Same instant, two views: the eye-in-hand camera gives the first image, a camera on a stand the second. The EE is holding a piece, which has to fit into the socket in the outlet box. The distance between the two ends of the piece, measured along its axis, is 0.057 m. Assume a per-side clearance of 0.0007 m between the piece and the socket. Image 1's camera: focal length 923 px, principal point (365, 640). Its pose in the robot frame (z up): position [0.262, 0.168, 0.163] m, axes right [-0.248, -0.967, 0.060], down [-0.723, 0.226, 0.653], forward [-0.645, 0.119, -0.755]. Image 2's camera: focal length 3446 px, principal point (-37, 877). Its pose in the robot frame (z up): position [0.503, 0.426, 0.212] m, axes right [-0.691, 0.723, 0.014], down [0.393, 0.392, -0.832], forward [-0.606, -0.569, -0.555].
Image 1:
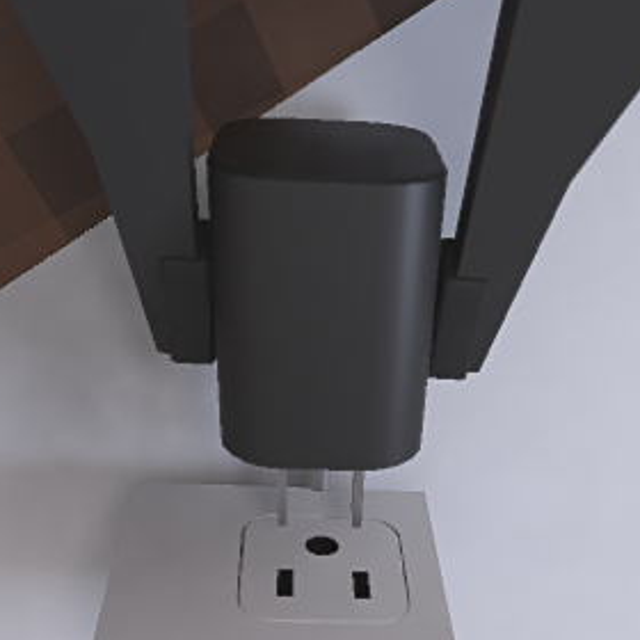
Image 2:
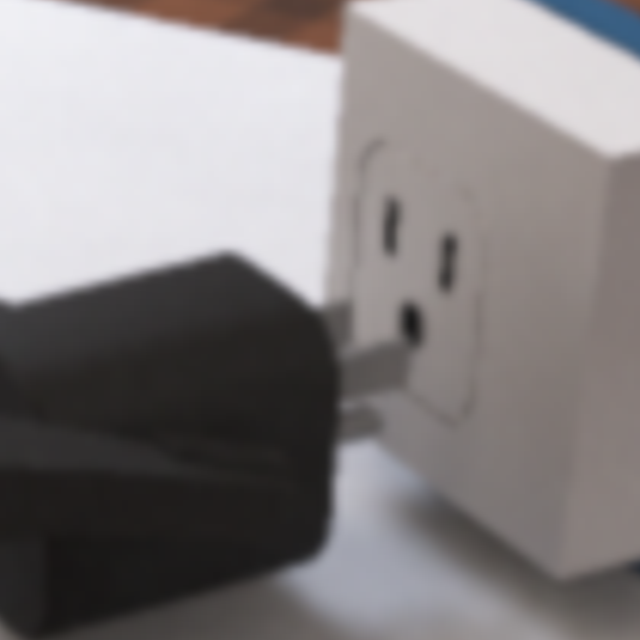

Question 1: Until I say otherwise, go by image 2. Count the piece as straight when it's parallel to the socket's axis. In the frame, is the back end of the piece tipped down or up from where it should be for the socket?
down
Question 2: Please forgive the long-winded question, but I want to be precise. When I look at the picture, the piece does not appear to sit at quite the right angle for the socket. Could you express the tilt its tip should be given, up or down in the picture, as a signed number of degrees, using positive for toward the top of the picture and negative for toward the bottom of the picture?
-2°
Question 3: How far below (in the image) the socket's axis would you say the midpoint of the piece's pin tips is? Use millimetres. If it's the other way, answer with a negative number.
+10.6
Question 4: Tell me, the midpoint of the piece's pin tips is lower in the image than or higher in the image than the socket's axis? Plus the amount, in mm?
10.6 mm lower
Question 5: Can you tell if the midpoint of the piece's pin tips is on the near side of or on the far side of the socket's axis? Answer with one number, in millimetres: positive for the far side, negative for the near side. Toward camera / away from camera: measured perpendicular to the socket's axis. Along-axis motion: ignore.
+5.2
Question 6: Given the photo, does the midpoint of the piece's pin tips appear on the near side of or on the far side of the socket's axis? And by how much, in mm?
5.2 mm to the far side
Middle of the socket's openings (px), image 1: (322, 565)
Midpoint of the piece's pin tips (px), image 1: (319, 503)
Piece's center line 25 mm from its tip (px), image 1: (322, 368)
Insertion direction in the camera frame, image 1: [-0.08, 0.76, 0.65]
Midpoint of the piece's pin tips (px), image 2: (377, 377)
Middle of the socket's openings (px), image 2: (415, 282)
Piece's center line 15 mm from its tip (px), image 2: (278, 404)
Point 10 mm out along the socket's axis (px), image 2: (348, 296)
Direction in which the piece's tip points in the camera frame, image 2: [0.88, -0.28, 0.39]
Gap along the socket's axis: 5.0 mm
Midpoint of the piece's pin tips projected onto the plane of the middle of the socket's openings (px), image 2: (410, 370)
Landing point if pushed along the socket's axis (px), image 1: (317, 526)
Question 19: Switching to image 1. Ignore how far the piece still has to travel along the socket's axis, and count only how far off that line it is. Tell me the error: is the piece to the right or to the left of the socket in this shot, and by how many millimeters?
To the left, 1.2 millimeters
